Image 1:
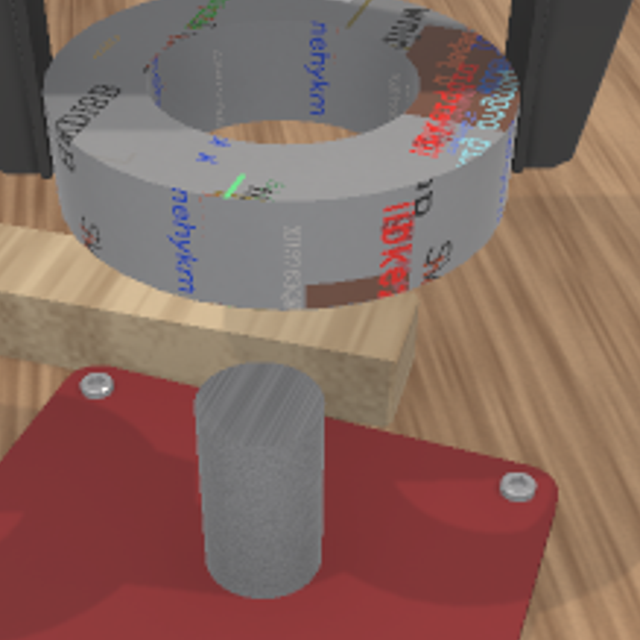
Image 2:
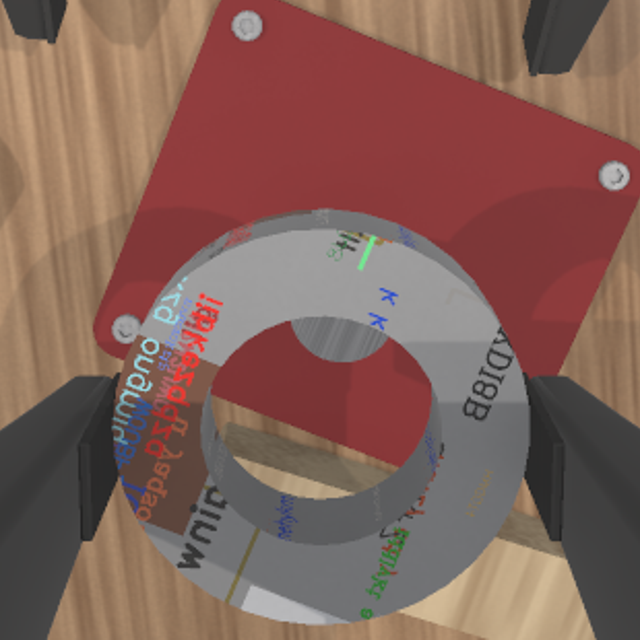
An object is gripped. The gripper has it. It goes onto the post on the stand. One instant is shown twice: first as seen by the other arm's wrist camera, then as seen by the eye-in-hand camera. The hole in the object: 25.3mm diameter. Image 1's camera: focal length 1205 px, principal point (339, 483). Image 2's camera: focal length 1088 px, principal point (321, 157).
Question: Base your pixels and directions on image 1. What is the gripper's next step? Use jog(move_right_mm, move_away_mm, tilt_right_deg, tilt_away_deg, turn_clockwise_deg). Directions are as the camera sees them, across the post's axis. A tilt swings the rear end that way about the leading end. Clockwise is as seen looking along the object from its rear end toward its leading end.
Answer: jog(-2.9, -2.0, 0, 0, 0)
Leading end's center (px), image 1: (284, 181)
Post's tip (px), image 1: (259, 402)
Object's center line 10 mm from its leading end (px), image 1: (283, 84)
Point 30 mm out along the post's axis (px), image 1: (253, 159)
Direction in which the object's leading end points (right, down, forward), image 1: [-0.03, 0.72, 0.69]
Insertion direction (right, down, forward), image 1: [-0.03, 0.72, 0.69]
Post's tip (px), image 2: (342, 311)
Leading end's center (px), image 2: (321, 395)
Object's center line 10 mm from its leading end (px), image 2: (321, 430)
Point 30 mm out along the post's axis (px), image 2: (348, 390)
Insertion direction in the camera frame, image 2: [0.00, -0.15, 0.99]
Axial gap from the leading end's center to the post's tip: 26.5 mm
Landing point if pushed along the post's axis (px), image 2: (321, 325)
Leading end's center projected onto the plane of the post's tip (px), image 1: (285, 390)
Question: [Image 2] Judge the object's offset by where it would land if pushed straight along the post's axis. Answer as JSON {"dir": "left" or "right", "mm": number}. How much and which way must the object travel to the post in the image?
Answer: {"dir": "right", "mm": 3.0}
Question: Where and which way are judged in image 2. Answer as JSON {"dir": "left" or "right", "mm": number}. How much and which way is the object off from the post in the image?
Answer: {"dir": "left", "mm": 3.0}
